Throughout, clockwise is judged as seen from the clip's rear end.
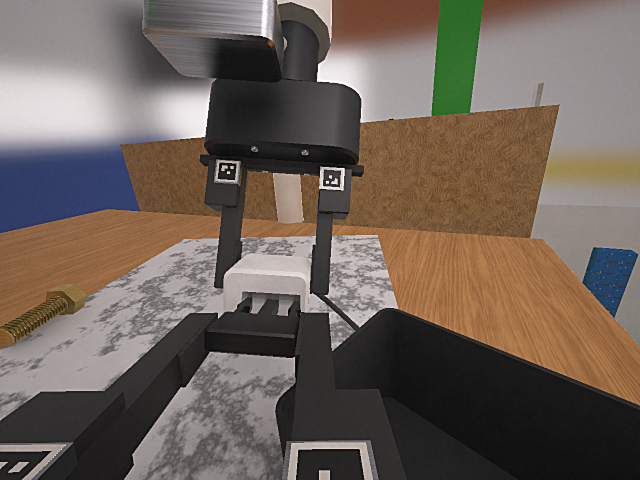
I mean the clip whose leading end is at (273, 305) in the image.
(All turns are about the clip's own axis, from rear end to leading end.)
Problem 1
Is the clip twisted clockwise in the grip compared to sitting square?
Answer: Yes
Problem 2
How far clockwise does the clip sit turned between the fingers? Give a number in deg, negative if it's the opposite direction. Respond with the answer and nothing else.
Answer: 4
